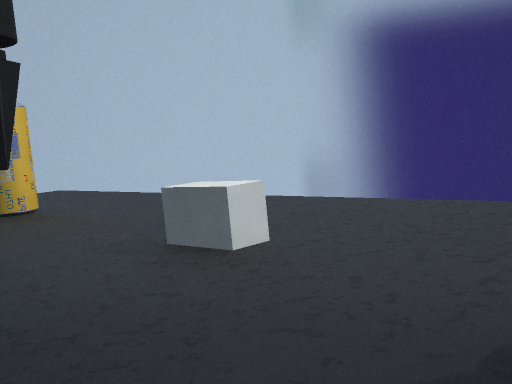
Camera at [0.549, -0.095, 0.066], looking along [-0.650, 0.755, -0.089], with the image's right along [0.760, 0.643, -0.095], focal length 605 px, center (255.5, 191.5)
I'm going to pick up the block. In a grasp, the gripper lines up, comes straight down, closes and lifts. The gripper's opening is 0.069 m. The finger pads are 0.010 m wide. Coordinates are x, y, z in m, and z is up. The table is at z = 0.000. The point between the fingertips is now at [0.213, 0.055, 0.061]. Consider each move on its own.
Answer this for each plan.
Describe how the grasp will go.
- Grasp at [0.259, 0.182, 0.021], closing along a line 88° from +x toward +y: It's held firmly, and lifts cleanly.
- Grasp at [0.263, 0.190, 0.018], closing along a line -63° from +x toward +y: It's held firmly, and lifts cleanly.
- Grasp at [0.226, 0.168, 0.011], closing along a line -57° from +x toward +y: The fingers miss it, and close on air.
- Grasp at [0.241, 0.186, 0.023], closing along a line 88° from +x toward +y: It's held firmly, and lifts cleanly.
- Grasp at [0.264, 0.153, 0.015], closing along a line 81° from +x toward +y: A finger hits the block on the way in.
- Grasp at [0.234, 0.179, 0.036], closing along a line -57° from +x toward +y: It slips out as the fingers close.
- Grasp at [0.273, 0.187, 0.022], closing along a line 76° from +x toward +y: It's held firmly, and lifts cleanly.
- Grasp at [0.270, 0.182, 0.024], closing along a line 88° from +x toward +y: It's held firmly, and lifts cleanly.
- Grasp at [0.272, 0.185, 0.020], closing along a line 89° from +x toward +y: It's held firmly, and lifts cleanly.
